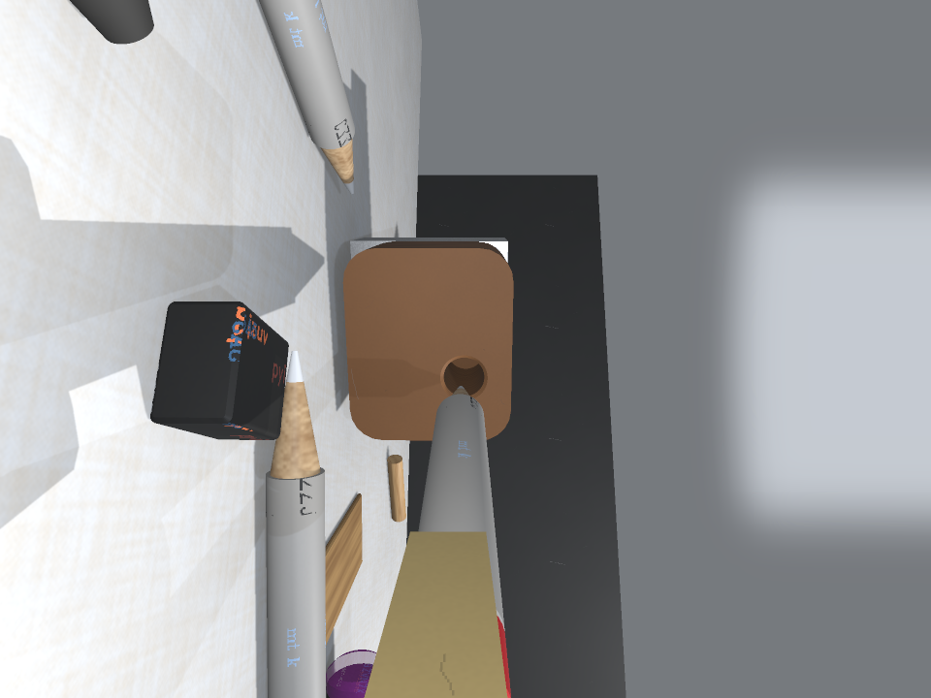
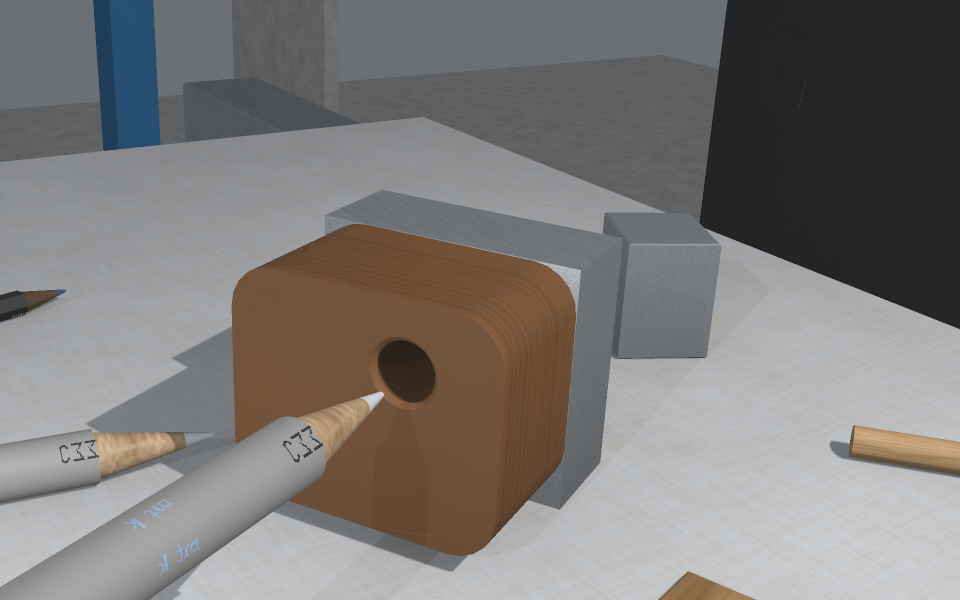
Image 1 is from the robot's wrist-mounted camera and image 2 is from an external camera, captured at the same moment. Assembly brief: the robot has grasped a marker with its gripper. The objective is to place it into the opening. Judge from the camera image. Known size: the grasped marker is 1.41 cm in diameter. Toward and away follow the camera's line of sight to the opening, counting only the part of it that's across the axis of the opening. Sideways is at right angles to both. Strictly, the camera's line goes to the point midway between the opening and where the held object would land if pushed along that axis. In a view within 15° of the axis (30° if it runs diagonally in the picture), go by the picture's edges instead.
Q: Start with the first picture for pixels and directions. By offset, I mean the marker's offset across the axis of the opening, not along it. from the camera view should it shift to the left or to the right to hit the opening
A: to the right

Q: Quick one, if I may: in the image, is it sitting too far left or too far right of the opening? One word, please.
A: left

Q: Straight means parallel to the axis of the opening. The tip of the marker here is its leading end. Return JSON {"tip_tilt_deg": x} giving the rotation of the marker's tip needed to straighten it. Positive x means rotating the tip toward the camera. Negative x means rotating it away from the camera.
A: {"tip_tilt_deg": 2}

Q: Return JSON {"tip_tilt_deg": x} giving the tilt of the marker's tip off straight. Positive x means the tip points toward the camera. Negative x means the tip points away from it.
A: {"tip_tilt_deg": -2}

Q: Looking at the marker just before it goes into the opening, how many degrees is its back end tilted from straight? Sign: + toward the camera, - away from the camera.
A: +2°
